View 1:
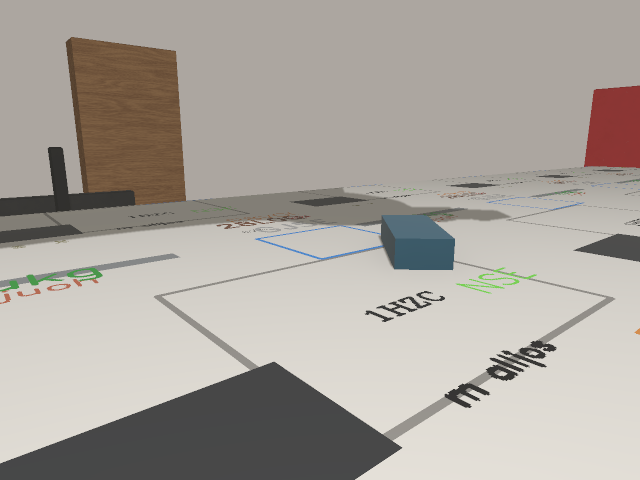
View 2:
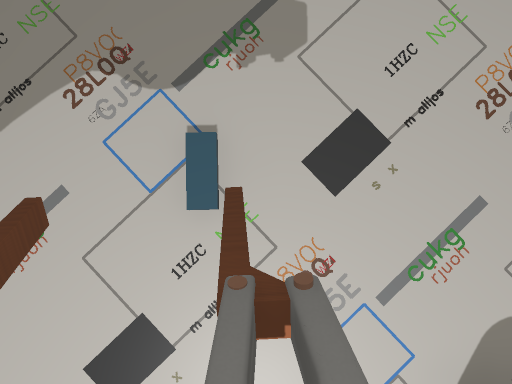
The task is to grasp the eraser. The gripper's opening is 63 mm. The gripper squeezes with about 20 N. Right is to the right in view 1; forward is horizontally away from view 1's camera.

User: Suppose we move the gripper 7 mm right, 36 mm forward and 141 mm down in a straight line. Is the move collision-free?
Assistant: Yes.
